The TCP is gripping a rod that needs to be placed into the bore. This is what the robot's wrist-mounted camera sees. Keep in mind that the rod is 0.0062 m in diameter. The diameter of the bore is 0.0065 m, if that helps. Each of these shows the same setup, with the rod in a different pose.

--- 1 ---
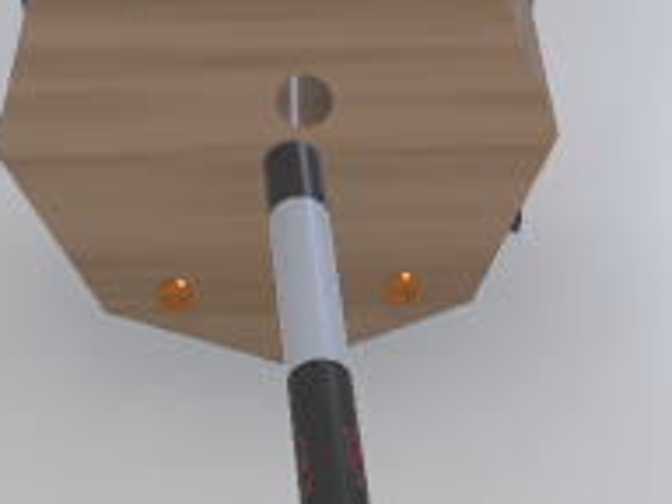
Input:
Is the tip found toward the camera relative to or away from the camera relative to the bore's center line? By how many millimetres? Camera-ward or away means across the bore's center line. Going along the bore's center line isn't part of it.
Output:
Toward, 0.2 mm
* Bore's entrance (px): [304, 101]

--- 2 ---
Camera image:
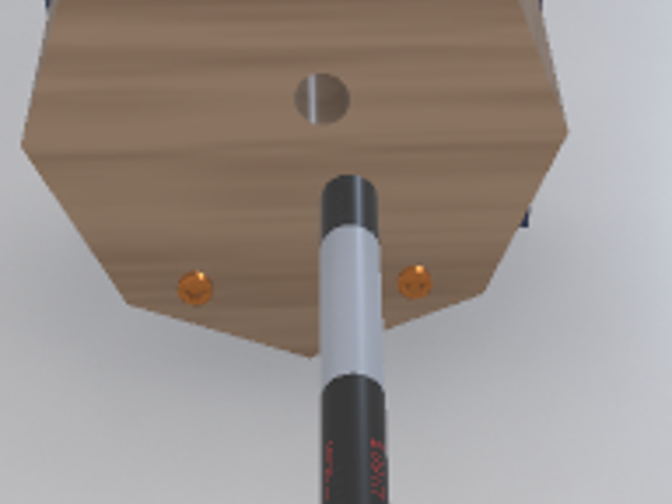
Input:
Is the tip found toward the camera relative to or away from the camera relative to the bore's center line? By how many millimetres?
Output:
Away, 1.5 mm
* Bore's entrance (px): [322, 99]

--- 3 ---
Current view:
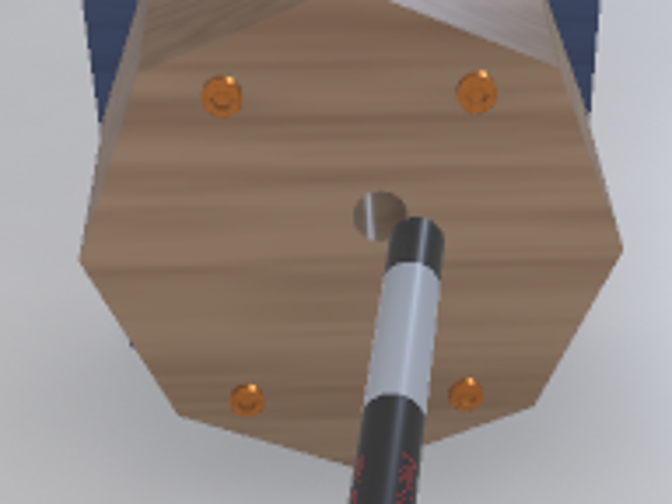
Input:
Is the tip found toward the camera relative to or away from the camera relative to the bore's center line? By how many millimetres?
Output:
Toward, 1.9 mm
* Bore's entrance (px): [380, 216]

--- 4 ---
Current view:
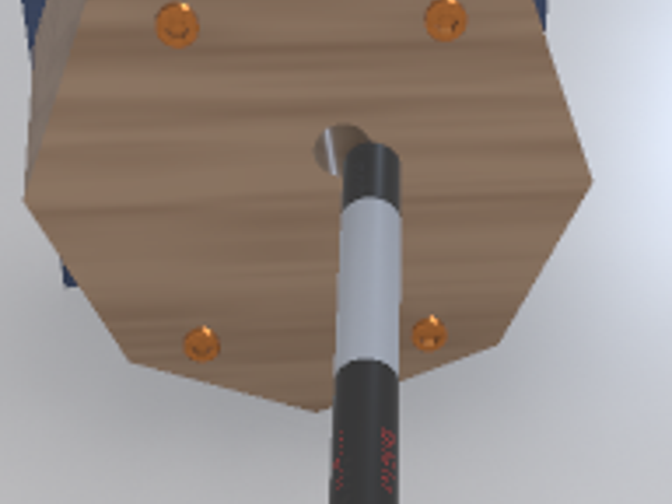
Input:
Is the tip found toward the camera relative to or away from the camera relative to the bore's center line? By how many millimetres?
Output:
Toward, 2.2 mm
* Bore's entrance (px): [342, 150]

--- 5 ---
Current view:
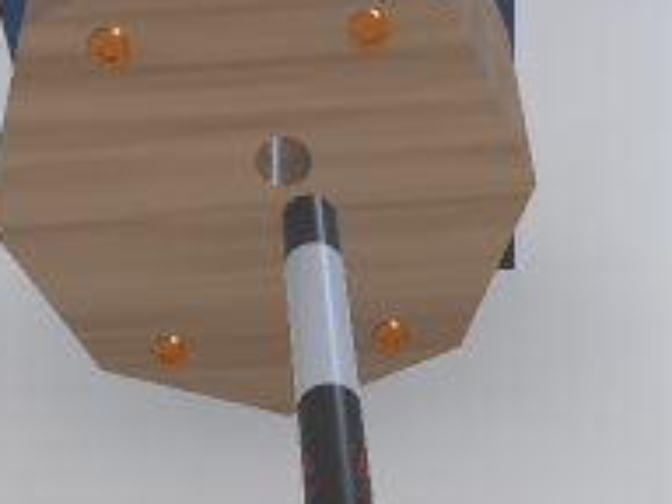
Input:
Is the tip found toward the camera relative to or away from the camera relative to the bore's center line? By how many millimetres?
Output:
Away, 0.2 mm
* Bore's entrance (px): [283, 161]

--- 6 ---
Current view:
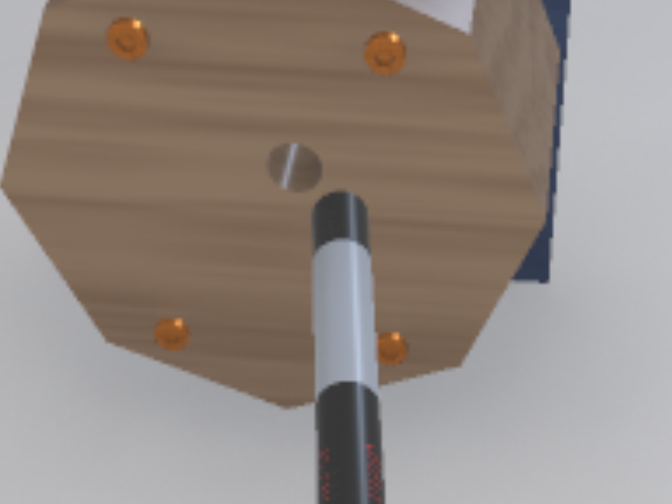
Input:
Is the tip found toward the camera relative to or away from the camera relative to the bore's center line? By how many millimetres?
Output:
Toward, 2.5 mm
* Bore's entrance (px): [294, 167]

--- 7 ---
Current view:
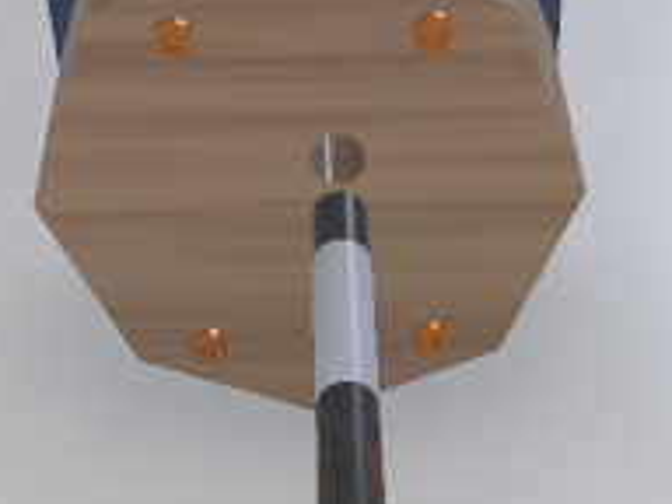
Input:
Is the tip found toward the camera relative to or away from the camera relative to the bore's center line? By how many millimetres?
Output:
0.0 mm
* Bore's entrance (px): [337, 159]

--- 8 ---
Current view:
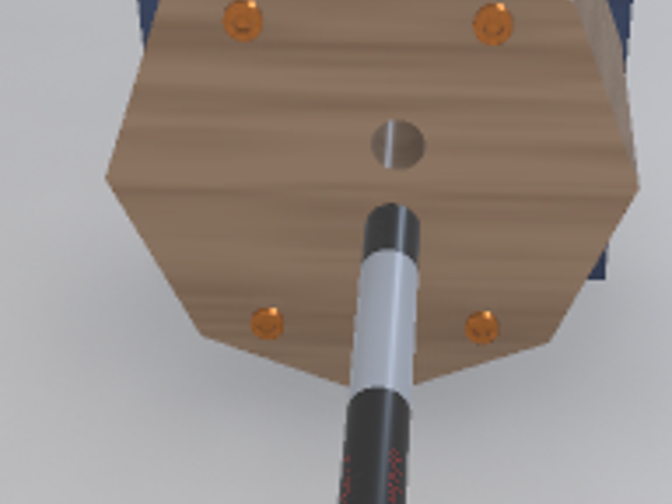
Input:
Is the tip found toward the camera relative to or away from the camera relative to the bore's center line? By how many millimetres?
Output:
0.0 mm
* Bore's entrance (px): [398, 145]
